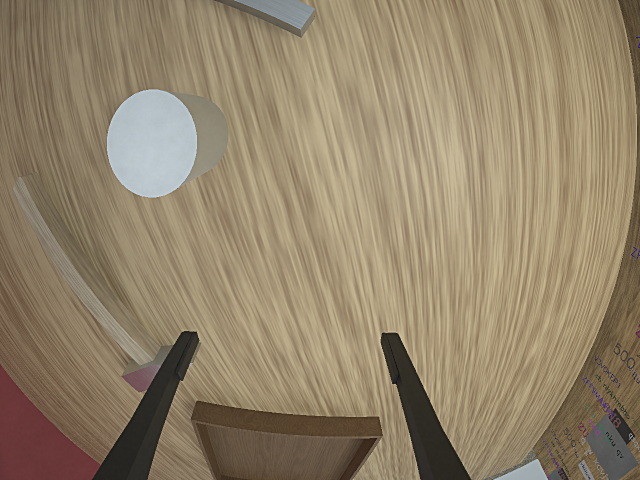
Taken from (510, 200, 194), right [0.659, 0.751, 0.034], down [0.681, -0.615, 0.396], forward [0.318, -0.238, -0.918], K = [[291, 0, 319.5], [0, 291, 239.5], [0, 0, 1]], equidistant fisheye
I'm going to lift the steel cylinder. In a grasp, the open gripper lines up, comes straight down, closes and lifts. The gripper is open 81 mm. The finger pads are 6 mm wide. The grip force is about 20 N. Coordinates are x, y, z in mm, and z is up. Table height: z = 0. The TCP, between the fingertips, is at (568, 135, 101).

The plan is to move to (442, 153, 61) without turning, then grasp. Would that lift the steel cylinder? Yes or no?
No

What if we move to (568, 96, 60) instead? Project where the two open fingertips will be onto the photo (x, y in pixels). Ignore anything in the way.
(184, 320) and (312, 325)

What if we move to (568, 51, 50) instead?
(158, 340) and (263, 348)
